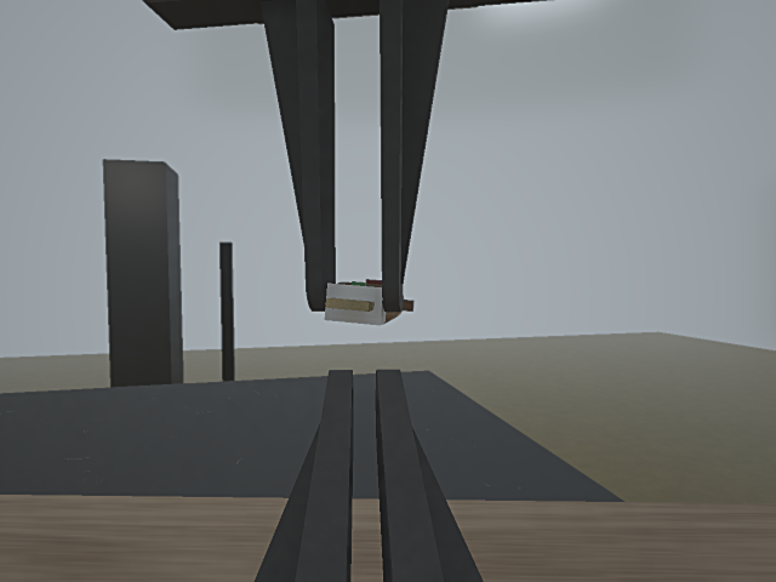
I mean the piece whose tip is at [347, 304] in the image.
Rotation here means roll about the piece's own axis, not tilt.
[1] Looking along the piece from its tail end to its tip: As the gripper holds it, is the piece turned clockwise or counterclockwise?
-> counterclockwise
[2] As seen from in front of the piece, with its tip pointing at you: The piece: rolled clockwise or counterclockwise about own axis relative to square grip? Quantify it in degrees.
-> clockwise, 5°
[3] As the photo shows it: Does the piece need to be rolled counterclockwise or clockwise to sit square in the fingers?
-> counterclockwise
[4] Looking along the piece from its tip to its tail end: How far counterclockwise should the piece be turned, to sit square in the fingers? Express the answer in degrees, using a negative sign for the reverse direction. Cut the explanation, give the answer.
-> 5
